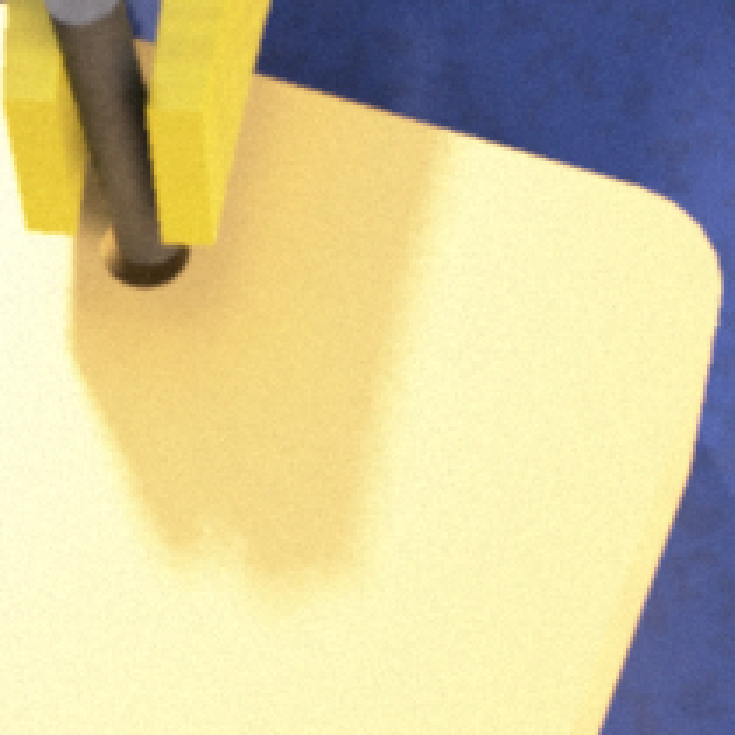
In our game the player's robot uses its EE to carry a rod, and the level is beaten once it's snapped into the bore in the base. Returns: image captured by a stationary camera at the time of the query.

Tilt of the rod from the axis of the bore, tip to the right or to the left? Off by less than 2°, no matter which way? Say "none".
Right
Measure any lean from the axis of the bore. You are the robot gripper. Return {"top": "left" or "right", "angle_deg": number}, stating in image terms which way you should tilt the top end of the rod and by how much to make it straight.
{"top": "right", "angle_deg": 5}
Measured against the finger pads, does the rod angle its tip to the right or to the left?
Right
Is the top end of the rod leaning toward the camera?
No
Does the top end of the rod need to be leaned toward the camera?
Yes
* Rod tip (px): (149, 235)
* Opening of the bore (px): (146, 248)
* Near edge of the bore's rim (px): (151, 288)
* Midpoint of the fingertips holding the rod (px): (110, 174)
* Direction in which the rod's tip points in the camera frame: [0.14, 0.48, 0.87]
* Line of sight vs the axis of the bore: 28°
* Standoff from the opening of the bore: 1.8 mm
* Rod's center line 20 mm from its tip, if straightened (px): (136, 125)
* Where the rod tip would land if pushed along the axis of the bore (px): (150, 244)
